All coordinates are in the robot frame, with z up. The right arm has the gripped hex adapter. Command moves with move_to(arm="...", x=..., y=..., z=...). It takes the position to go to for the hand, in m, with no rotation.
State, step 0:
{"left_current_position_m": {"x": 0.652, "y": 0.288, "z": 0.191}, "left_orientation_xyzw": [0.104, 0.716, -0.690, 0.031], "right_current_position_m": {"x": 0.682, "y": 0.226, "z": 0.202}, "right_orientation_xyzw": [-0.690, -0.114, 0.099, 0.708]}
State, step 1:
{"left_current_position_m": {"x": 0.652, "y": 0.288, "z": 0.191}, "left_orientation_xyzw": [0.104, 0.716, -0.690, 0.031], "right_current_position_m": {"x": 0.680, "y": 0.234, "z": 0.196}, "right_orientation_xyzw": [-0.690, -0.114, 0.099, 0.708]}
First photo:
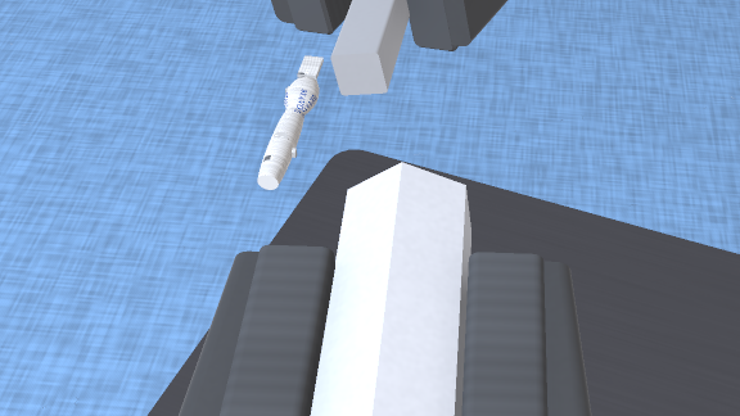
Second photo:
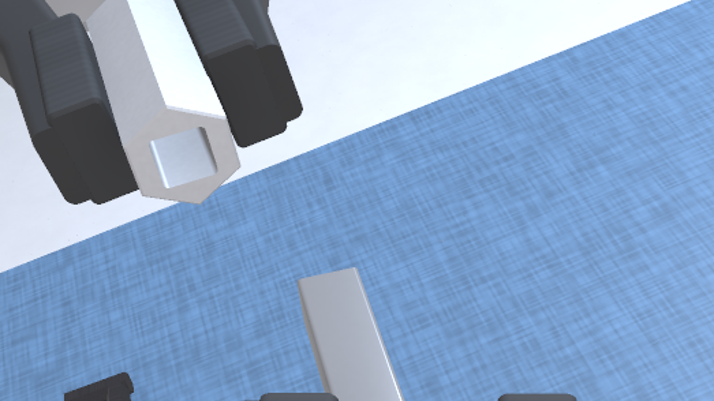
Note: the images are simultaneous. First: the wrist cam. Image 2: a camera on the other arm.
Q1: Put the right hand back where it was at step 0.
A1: move_to(arm="right", x=0.682, y=0.226, z=0.202)
